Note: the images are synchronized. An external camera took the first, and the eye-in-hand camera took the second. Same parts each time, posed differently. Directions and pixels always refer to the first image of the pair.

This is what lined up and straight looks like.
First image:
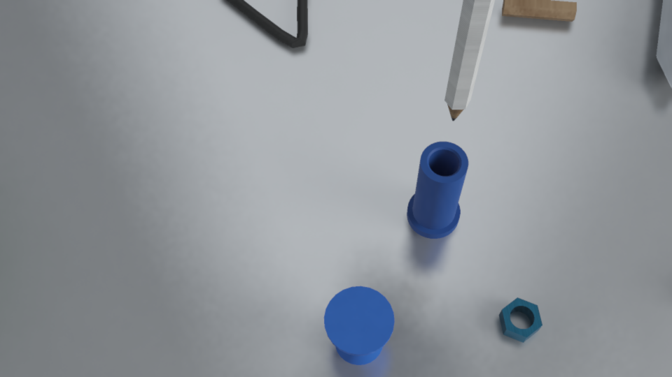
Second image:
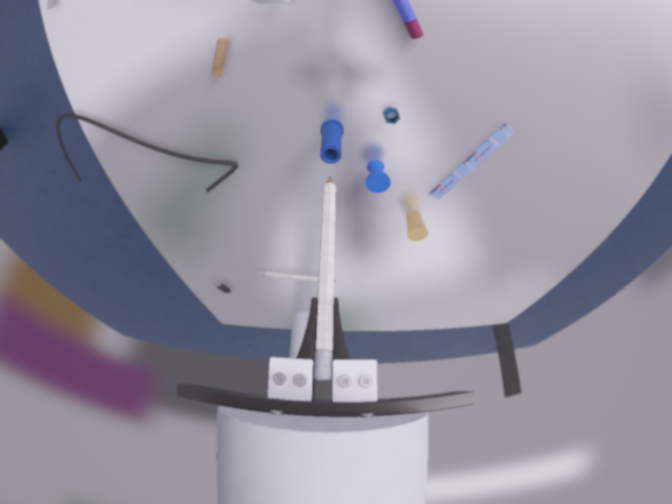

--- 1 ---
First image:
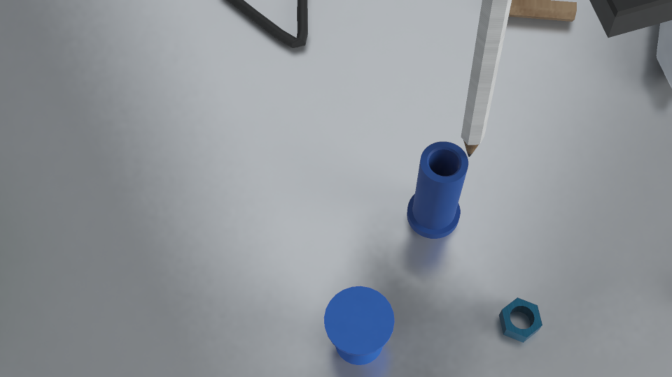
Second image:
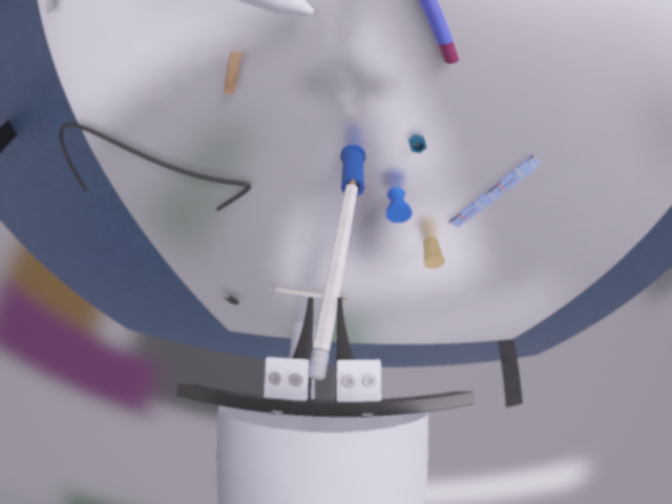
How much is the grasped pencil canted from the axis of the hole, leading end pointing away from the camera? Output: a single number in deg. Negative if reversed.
-5

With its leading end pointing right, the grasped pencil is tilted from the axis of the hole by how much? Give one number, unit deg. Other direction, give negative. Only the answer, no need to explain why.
3
